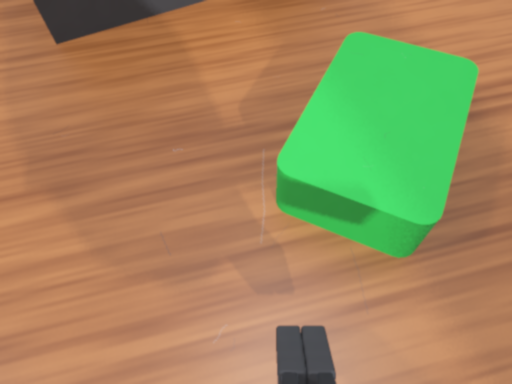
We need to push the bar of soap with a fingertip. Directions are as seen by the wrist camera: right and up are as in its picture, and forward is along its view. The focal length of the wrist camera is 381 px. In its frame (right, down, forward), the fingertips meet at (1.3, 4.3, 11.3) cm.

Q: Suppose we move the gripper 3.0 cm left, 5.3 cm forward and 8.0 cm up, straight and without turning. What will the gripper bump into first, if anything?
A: Nothing
